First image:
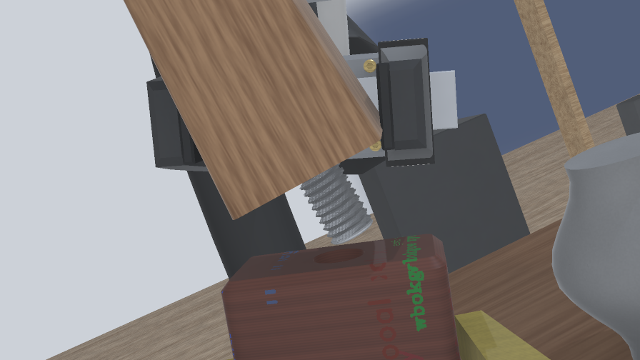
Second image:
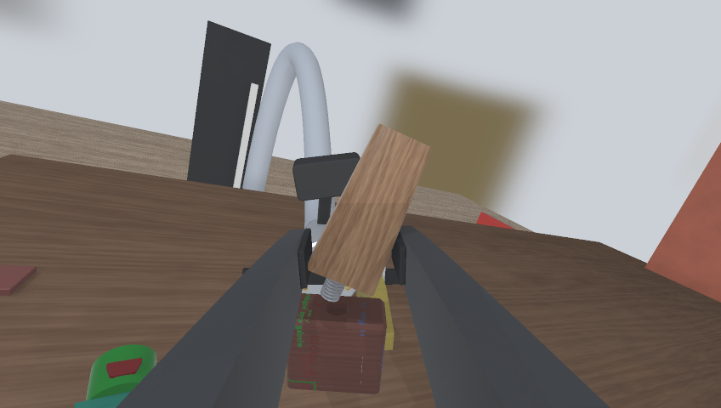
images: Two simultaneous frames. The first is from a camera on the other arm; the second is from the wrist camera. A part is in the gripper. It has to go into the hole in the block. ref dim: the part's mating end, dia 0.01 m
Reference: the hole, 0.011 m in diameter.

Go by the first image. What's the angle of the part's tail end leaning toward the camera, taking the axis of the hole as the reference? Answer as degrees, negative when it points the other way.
2

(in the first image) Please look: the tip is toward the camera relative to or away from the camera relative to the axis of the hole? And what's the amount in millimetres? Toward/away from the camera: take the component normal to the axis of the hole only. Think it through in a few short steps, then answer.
The first image: tip at (352, 232), hole at (338, 255)
The second image: tip at (329, 295), hole at (336, 307)
Let g be the gap along the axis, d the offset away from the first image's camera, and s the offset to the right in the first image
s ≈ 3.7 mm
In the first image it looks 4.1 mm out along the axis: 0.97 g + 0.23 d = 4.1
In the second image it looks 5.3 mm out along the axis: 0.81 g - 0.58 d - 0.04 s = 5.3
Solving: g = 4.8 mm, d = -2.6 mm
Answer: toward, 2.6 mm

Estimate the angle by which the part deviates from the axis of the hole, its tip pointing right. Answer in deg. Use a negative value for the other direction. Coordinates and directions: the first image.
20

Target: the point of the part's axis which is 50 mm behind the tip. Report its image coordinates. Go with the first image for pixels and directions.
(227, 14)

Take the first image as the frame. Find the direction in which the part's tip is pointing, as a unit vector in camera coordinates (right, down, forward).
[0.50, 0.86, 0.13]

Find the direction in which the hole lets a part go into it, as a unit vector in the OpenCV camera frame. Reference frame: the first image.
[0.16, 0.98, 0.12]

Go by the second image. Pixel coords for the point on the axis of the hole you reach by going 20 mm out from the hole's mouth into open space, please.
(338, 270)

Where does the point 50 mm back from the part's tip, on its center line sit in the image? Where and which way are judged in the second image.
(372, 202)

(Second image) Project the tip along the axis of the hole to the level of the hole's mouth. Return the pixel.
(328, 304)

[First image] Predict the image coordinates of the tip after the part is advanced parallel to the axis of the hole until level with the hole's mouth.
(356, 255)

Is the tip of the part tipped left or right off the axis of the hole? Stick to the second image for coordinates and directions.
left
